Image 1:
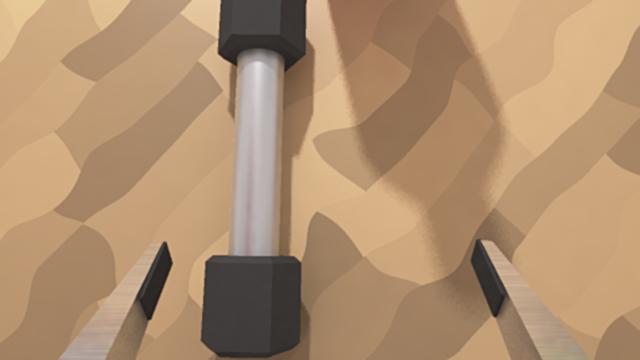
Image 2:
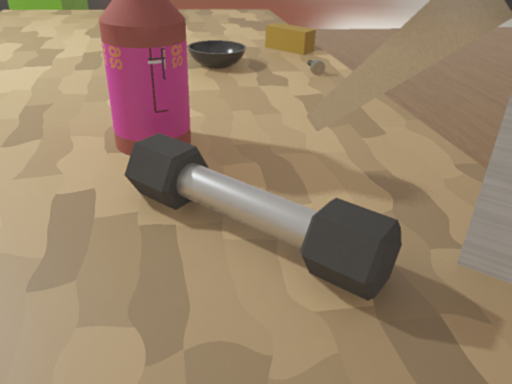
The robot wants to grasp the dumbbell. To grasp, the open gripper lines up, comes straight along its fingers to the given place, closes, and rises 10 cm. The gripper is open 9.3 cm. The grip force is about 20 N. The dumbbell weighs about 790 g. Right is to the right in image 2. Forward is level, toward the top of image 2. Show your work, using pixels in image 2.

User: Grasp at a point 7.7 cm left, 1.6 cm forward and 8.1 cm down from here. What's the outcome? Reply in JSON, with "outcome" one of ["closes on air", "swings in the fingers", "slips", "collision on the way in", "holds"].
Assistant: Open fingertips: (168, 237) and (258, 178)
Their height above the table: 1.0 cm
Way in: clear.
The fingers overlap it by 3.5 cm from their tips.
Width at the pads: 2.3 cm
Once gripped, the pads press on it head-on.
Weight: about 790 g
Center of mass: (248, 204)
The pads can hold that.
Answer: {"outcome": "holds"}
